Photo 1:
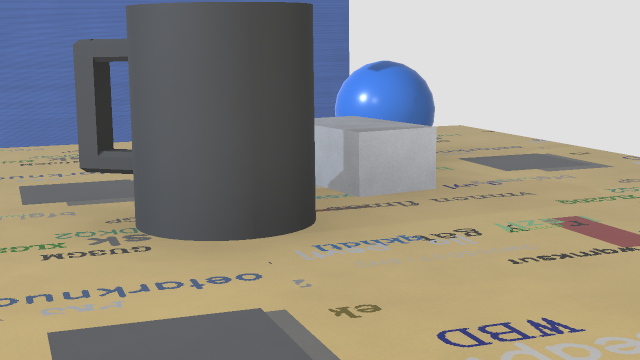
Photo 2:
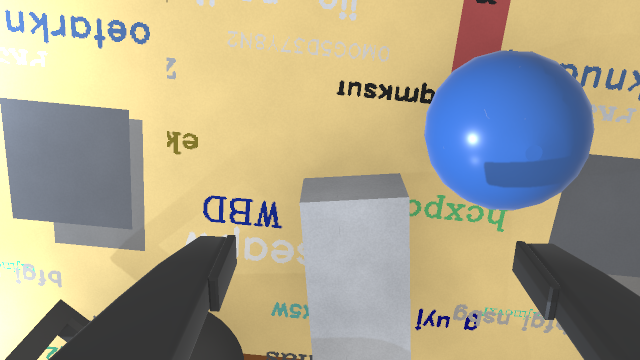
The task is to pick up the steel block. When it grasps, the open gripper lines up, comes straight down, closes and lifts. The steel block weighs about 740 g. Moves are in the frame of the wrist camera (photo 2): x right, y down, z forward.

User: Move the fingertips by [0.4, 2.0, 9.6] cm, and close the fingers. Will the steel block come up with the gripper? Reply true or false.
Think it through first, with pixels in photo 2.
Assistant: Open fingertips: [280, 266] and [439, 270]
Their height above the table: 1.5 cm
Way in: clear.
The fingers overlap it by 1.4 cm from their tips.
Width at the pads: 4.2 cm
Once gripped, the pads press on it head-on.
Weight: about 740 g
Center of mass: [356, 268], 0.1 cm horizontally from the middle of where it's gripped
The pads can hold that.
Answer: true
